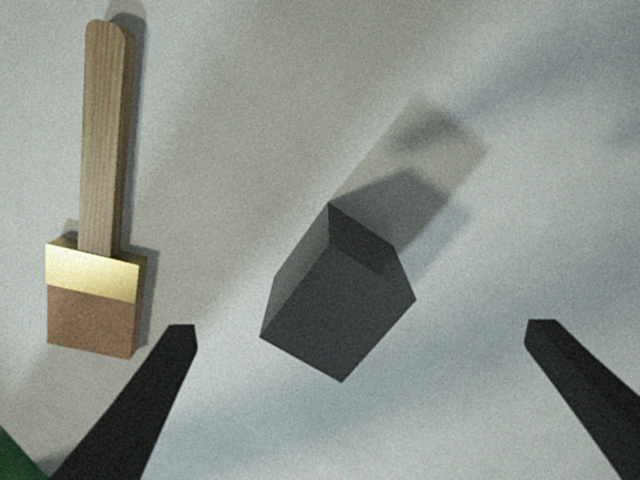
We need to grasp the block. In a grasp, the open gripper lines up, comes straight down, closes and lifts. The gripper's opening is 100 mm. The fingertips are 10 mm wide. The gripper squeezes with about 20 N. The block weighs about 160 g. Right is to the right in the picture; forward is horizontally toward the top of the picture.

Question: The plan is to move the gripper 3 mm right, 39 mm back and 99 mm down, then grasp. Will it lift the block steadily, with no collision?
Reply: Yes.

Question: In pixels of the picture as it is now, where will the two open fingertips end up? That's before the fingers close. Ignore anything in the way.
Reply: (261, 288) and (434, 286)

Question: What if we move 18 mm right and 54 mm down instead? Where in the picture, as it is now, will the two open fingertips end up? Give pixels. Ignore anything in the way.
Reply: (276, 260) and (508, 257)

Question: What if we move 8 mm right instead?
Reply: (222, 335) and (552, 330)
